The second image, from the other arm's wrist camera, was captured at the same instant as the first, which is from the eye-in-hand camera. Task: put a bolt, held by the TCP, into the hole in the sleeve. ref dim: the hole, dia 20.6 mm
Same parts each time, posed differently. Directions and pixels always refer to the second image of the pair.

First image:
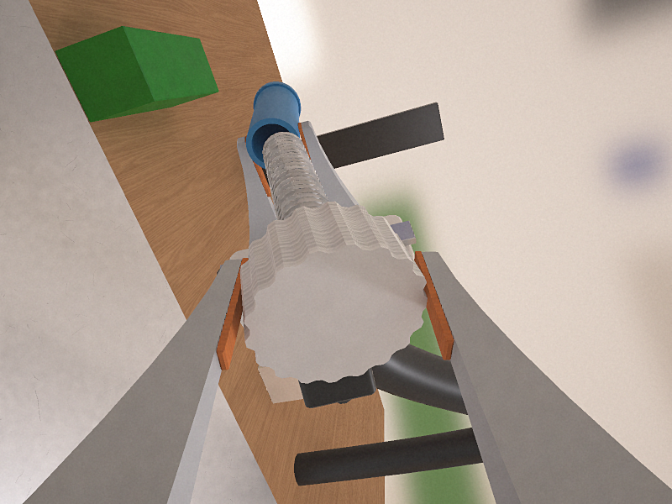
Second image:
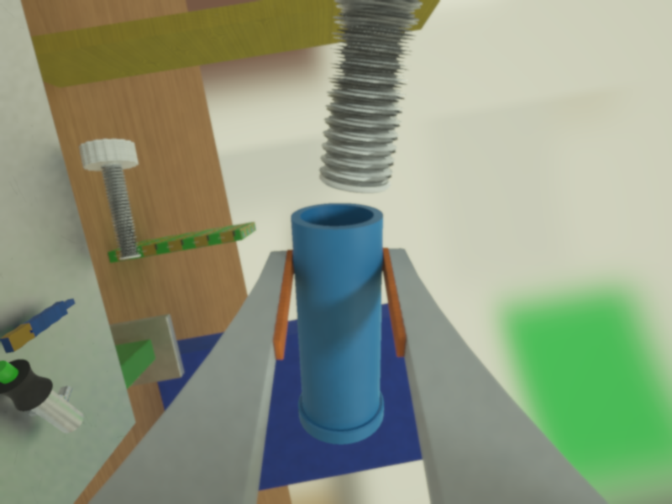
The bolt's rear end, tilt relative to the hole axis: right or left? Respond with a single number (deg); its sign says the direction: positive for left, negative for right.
-7.6

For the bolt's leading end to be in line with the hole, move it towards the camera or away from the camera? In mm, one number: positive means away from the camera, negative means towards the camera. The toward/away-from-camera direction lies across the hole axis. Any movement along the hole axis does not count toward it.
0.9
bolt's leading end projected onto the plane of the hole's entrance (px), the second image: (354, 215)
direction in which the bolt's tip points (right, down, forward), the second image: [-0.11, 0.89, 0.43]

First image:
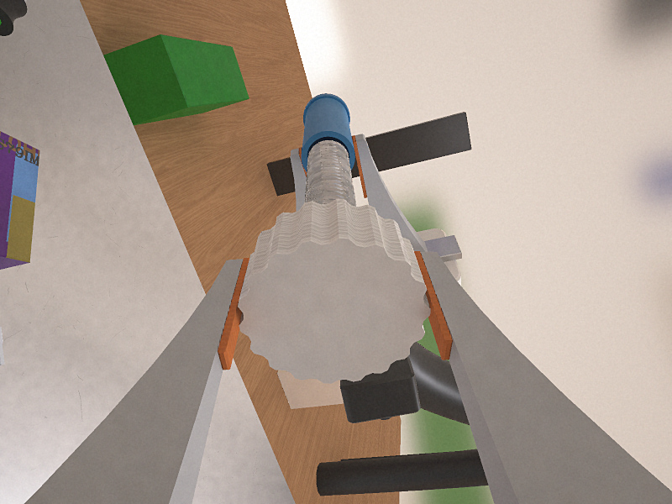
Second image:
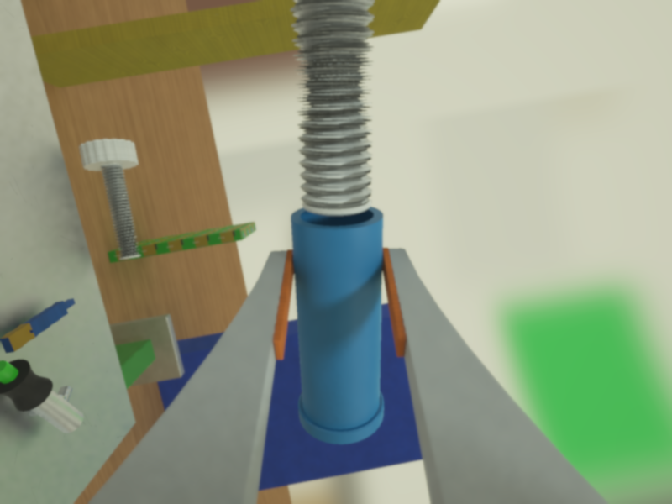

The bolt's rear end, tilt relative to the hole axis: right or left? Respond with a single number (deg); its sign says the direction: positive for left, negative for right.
0.0

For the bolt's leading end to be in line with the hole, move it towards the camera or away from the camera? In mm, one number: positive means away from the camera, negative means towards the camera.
0.0
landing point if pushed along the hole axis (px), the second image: (337, 214)
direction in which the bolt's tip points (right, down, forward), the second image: [0.02, 0.93, 0.37]
